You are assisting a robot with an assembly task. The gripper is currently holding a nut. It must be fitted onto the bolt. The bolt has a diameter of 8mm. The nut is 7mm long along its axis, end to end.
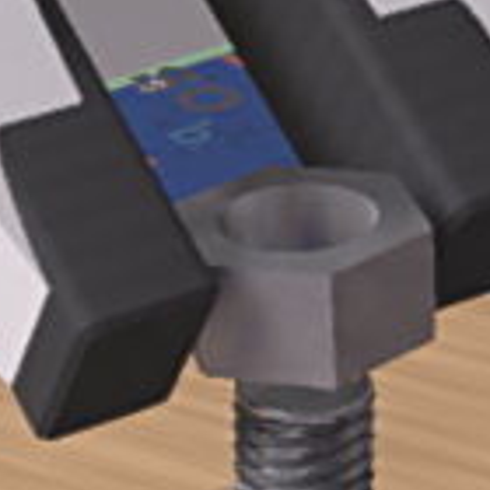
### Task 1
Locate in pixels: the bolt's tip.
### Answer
(303, 381)

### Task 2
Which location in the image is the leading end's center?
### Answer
(303, 331)

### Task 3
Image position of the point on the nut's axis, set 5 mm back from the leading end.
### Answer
(298, 248)

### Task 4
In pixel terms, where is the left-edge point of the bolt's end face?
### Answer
(233, 381)

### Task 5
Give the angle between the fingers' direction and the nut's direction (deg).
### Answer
54°

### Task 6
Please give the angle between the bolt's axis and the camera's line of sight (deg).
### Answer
62°

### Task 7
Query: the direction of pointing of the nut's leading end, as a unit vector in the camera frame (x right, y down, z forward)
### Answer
[0.08, 0.89, 0.44]

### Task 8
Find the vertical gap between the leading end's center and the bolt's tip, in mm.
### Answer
3.1 mm

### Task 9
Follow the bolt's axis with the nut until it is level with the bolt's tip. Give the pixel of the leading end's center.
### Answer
(303, 381)

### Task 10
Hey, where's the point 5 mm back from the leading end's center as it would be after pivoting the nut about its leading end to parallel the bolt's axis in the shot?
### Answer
(303, 248)

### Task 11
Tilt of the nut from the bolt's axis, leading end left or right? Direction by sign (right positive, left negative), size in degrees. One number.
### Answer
3

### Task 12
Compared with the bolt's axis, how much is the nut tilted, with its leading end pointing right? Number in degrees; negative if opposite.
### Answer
3

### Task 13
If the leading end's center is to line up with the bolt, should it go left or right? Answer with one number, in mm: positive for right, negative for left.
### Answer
0.0
